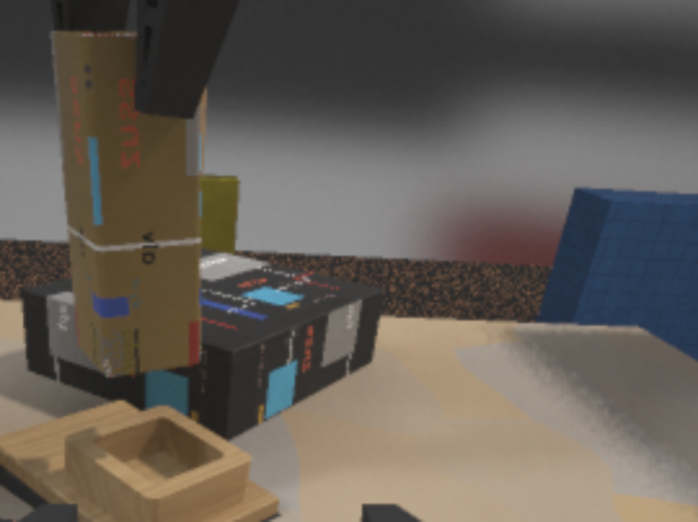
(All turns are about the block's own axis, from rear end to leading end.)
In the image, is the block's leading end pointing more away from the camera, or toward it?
away
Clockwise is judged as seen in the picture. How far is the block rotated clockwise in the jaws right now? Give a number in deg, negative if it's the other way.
+11
